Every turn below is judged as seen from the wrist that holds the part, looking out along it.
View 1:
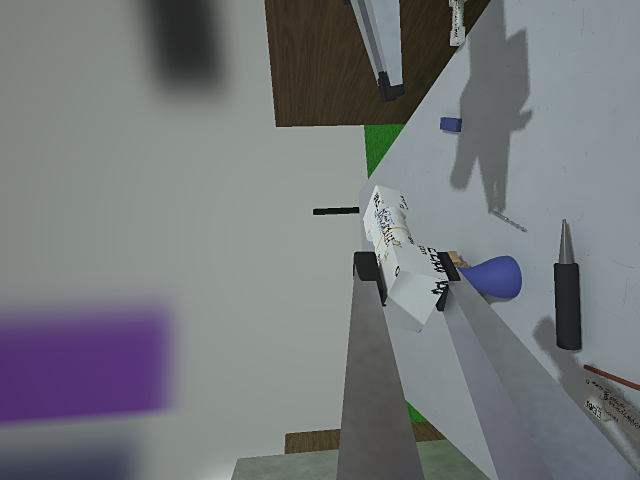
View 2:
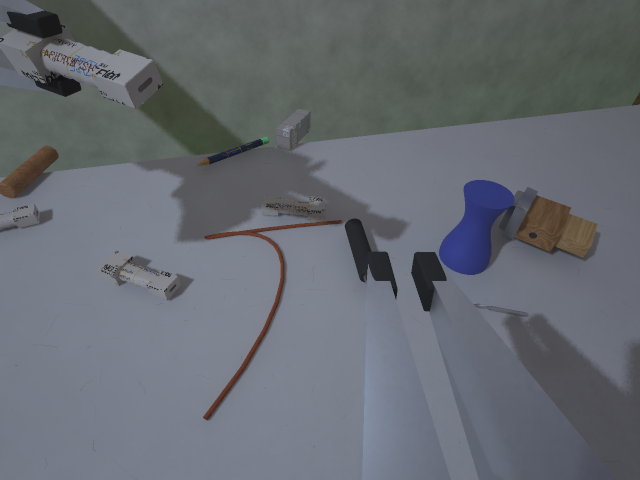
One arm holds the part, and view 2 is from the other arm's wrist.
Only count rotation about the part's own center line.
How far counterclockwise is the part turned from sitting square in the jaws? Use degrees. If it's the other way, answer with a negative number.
-14

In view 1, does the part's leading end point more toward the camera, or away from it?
Away

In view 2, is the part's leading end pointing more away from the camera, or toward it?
Toward
